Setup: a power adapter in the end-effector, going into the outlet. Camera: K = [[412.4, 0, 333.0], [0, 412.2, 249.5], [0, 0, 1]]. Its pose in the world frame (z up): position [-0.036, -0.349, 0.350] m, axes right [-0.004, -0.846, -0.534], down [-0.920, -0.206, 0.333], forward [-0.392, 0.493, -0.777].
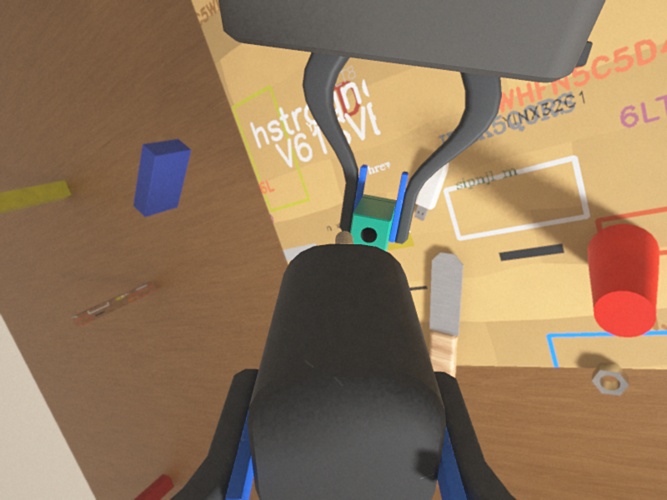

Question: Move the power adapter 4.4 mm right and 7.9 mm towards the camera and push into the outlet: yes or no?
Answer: No. That move goes the wrong way. Swing the power adapter's back end 12° left, pivoting on its leading end. Roll it 7° clockwise, as seen from its back end. Move the power adapter 4.4 mm right and 7.9 mm away from the camera. Then guide it straight in.
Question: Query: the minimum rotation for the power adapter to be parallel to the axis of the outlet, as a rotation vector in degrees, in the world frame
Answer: [-11, 2, 1]
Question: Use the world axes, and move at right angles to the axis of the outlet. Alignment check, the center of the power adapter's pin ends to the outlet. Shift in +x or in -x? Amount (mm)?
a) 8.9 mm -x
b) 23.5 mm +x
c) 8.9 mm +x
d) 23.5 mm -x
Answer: a
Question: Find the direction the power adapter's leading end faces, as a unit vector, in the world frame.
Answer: [0.05, 0.52, -0.85]
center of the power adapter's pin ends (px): [343, 272]
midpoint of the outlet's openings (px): [364, 262]
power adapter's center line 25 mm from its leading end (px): [344, 331]
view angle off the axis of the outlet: 26°
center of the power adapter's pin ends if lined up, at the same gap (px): [349, 302]
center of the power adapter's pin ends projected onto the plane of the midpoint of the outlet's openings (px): [359, 236]
